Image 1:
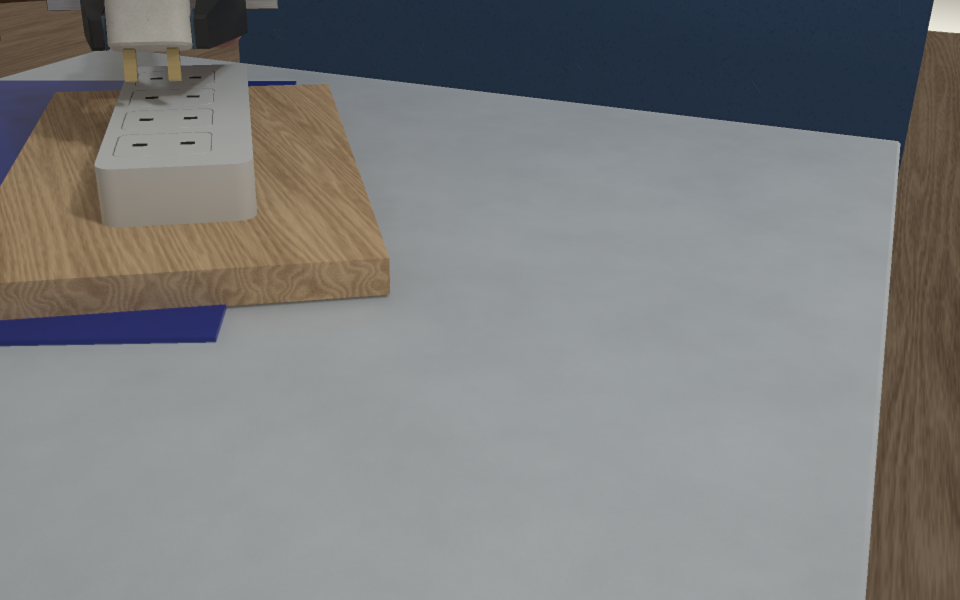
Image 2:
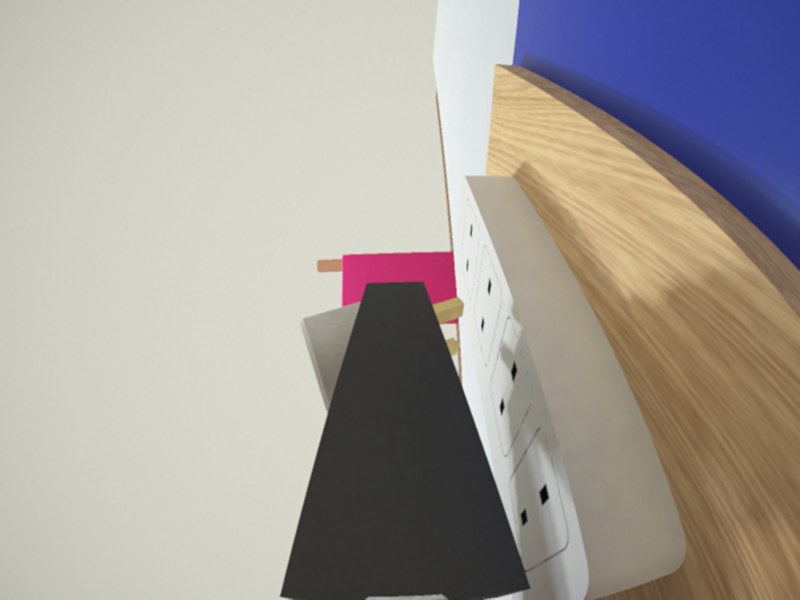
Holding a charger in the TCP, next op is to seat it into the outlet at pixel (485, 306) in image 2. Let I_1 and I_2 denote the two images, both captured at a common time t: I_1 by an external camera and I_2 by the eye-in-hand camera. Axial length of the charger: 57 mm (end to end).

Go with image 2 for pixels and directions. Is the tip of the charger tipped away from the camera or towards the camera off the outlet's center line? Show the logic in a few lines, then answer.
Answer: If it were straight, the charger would be seen about 81° from end-on
It's seen about 67° from end-on
Its tail end leans 81 - 67 = 14° towards the camera, so its tip points away from the camera
So: Away

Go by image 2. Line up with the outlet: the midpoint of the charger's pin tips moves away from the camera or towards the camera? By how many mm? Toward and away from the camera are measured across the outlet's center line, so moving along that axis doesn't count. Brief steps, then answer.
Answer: Image 2: tip at (458, 327), outlet at (485, 306)
Image 1: tip at (153, 81), outlet at (168, 118)
Let g be the gap along the axis, d the offset away from image 2's camera, and s the offset downward in image 2
s ≈ 7.9 mm
In image 2 it looks 10.6 mm out along the axis: 0.97 g + 0.23 d - 0.01 s = 10.6
In image 1 it looks -5.5 mm across the axis (right is positive): 0.65 d + 0.76 s = -5.5
Solving: g = 15.2 mm, d = -17.7 mm
So: Away, 17.7 mm

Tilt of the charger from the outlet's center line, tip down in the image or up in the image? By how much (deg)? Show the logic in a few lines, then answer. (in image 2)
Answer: Tip at (458, 327)
50 mm back along its center line: (332, 367)
If it were straight, that would be at (327, 330)
The difference has a component of 34.5 px down in the image
At about 2.72 px/mm, that's 34.5 / 2.72 = 12.7 mm
Its tail end leans asin(12.7 / 50) = 15° that way, so its tip points up in the image
So: Up, 15 deg

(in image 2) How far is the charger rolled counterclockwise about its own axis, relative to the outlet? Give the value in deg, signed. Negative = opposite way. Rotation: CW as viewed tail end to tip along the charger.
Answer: -2
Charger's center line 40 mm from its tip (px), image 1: (147, 3)
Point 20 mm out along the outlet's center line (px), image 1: (164, 80)
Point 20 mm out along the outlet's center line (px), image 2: (440, 308)
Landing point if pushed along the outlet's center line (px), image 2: (497, 325)
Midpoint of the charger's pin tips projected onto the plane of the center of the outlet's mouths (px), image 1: (156, 109)

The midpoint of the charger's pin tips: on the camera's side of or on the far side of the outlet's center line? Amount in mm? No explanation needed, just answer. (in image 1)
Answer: Far side, 18.8 mm

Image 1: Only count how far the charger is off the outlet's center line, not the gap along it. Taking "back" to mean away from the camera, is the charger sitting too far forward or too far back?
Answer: too far back
